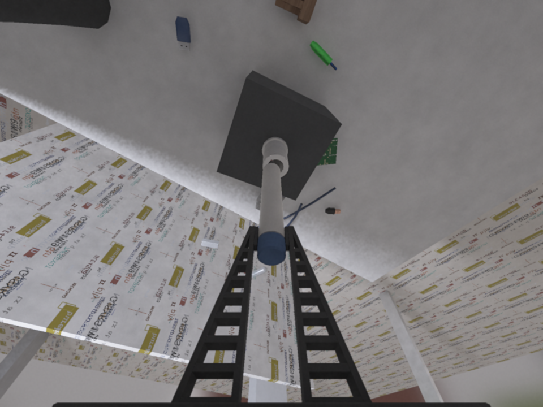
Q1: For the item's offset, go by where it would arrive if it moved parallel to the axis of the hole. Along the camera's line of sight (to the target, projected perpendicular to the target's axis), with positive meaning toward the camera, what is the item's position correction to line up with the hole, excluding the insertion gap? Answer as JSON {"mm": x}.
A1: {"mm": -12.7}
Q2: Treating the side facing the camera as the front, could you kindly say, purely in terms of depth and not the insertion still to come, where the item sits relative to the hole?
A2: In front of it
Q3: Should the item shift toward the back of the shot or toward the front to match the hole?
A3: Toward the back
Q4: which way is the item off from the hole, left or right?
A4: left
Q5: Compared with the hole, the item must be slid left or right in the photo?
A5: Right
